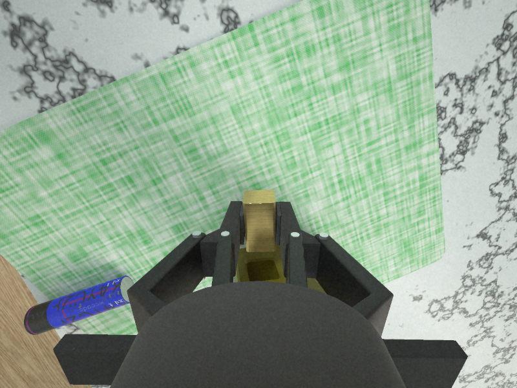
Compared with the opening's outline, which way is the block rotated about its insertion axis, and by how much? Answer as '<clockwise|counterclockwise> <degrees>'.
clockwise 11

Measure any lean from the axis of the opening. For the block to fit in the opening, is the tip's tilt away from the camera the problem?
Yes

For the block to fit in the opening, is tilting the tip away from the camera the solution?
No

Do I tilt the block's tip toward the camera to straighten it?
Yes.

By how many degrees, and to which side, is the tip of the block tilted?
3° to the right

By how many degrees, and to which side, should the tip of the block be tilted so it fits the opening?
3° to the left

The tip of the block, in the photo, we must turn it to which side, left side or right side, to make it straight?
left

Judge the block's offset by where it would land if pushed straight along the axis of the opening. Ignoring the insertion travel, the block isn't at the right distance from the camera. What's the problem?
It's too far from the camera.

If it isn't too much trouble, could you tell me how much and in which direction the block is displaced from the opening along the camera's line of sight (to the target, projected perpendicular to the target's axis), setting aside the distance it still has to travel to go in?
8 mm away from the camera
